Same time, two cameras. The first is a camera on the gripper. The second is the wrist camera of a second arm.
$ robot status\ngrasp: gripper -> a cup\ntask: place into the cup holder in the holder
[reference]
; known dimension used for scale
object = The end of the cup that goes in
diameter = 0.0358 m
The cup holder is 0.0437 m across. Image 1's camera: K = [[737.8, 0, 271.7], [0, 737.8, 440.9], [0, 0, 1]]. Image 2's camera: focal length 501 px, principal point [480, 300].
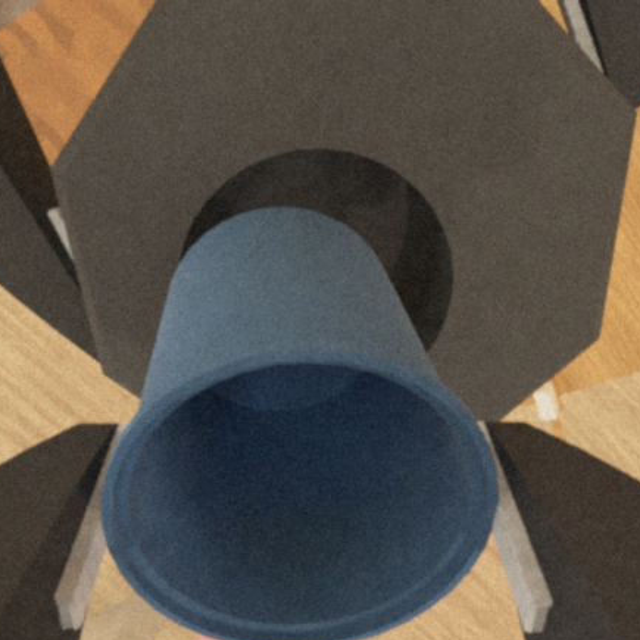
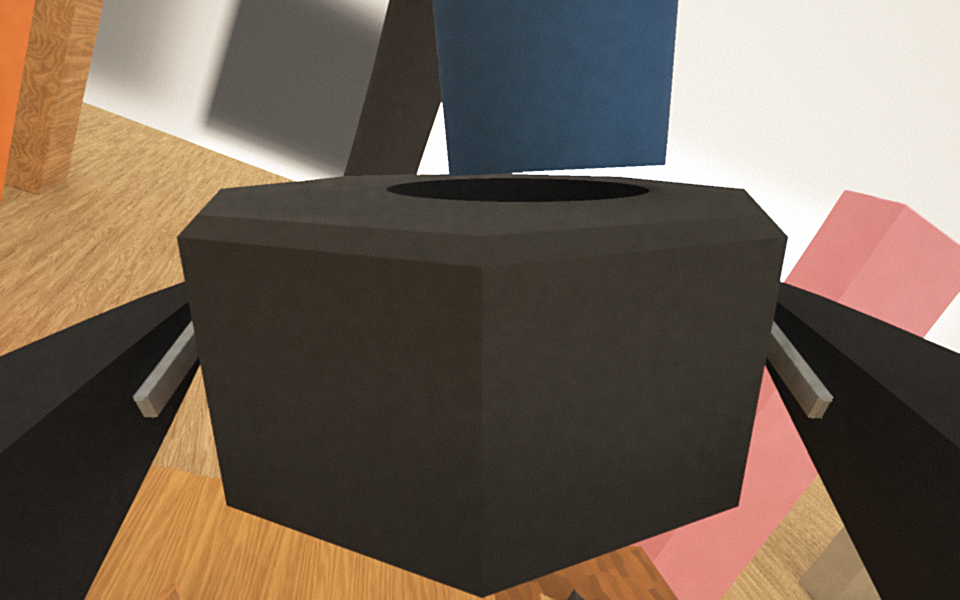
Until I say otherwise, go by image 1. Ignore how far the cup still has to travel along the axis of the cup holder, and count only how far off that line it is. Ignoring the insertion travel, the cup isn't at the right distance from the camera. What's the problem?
It's too far from the camera.
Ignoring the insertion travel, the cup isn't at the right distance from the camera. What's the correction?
Bring it closer to the camera.
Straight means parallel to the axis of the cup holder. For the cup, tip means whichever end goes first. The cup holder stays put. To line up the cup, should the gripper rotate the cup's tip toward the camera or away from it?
Rotate the tip 2° away from the camera.
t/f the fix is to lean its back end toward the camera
true
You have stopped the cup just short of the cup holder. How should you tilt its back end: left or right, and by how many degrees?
Left, 4°
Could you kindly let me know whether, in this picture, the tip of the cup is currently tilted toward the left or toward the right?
The tip is tilted toward the left.
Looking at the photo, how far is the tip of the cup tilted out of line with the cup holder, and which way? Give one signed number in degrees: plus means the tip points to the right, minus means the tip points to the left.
-4°
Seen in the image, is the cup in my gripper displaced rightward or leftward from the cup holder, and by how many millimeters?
Leftward, 5.5 mm
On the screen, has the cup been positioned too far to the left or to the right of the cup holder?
It has been positioned too far to the left.
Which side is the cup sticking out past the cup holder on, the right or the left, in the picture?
left
